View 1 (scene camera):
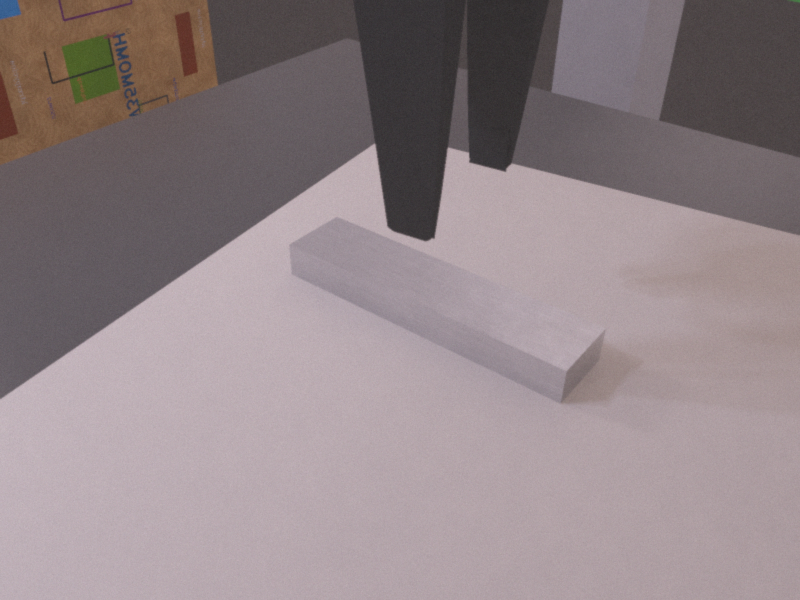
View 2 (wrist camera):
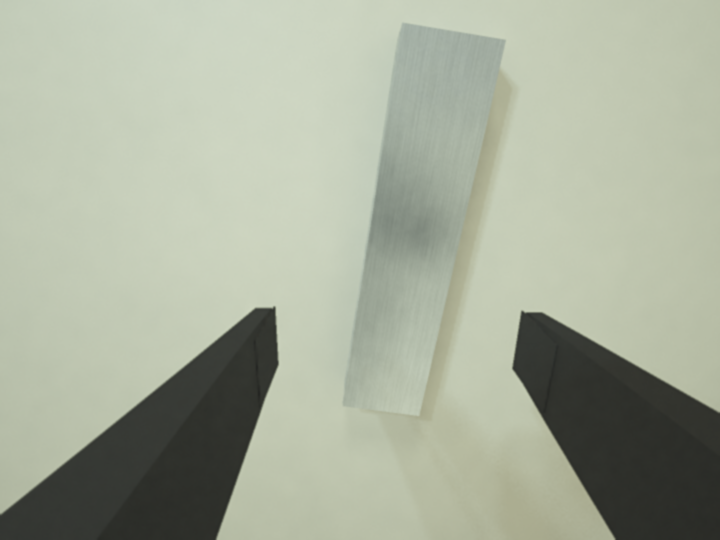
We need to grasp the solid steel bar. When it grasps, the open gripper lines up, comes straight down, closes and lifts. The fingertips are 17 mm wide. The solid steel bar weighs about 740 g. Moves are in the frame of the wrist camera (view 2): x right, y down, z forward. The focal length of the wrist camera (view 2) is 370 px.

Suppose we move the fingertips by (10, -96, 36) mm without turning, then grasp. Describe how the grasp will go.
It swings in the fingers, since they grip too far from its center of mass.
